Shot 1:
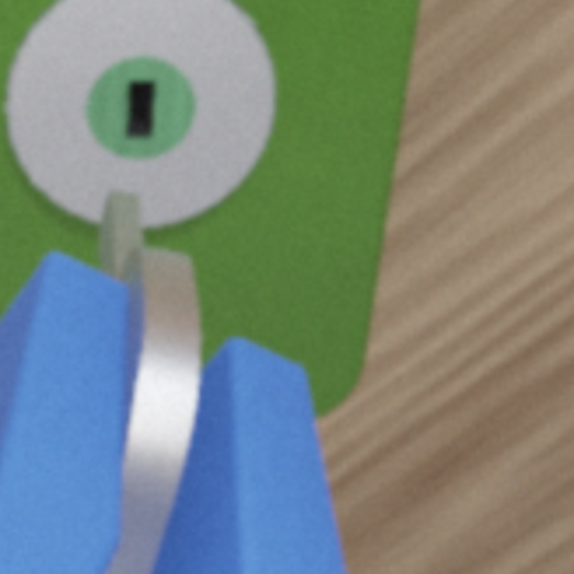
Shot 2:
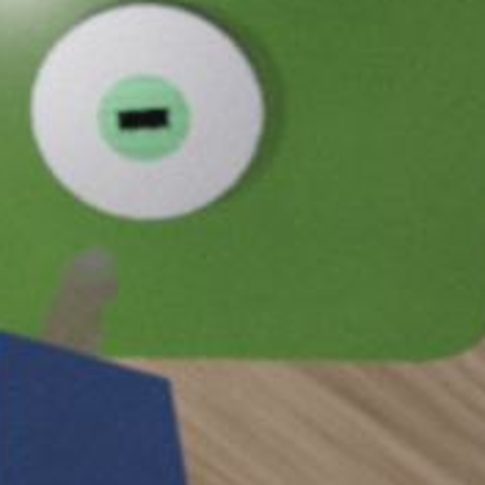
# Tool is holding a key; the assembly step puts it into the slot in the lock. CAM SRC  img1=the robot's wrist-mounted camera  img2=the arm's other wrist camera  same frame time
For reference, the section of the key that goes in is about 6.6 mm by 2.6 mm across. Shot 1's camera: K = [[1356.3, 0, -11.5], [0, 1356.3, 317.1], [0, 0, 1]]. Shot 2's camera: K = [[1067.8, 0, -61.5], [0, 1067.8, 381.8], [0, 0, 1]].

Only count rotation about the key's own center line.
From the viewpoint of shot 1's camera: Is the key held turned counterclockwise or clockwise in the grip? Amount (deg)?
Counterclockwise, 17 degrees

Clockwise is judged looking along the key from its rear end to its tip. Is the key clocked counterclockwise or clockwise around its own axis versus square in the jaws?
Counterclockwise

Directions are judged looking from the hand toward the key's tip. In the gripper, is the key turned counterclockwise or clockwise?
Counterclockwise

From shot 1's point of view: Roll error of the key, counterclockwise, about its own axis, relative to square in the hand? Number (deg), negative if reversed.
+17
